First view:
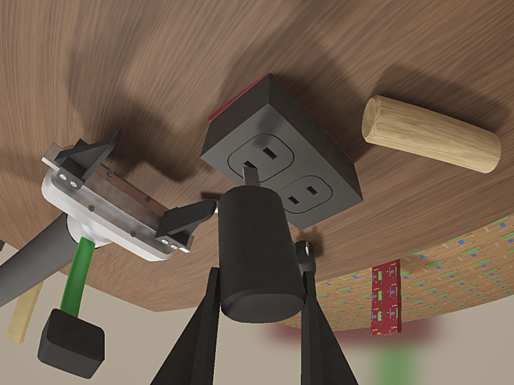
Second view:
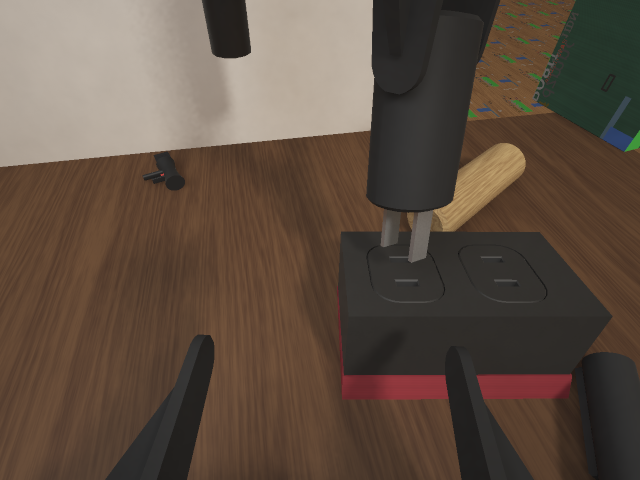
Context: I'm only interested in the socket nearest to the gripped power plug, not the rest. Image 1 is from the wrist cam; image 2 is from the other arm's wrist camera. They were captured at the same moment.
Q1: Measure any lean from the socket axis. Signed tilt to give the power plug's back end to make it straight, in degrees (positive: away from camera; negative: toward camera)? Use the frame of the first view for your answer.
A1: +9°
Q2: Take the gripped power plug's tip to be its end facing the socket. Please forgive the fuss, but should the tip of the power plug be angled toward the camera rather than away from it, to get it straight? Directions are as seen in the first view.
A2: Yes
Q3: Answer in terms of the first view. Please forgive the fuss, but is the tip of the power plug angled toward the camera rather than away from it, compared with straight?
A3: No
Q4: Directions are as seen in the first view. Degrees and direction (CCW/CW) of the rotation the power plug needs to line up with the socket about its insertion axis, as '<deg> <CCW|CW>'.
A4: 32 CW
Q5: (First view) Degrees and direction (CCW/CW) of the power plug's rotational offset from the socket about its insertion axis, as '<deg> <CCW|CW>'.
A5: 32 CCW
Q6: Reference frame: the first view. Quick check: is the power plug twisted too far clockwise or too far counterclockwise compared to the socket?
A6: counterclockwise
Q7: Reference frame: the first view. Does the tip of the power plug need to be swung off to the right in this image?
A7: Yes.
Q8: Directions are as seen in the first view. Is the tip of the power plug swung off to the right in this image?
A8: No.
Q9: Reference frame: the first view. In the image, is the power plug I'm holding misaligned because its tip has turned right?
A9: No
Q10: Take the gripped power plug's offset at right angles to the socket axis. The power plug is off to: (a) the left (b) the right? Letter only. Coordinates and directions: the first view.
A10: a
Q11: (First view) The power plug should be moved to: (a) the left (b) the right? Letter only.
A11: b
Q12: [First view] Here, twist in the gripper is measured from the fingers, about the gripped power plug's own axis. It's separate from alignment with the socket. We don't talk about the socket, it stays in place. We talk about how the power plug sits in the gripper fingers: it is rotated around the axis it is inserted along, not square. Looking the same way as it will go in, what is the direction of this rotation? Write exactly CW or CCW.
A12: CW
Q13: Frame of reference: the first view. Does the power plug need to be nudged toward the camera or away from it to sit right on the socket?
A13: Toward it
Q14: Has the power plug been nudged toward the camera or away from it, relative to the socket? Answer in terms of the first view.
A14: Away from it
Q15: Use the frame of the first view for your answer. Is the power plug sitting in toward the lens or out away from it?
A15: out
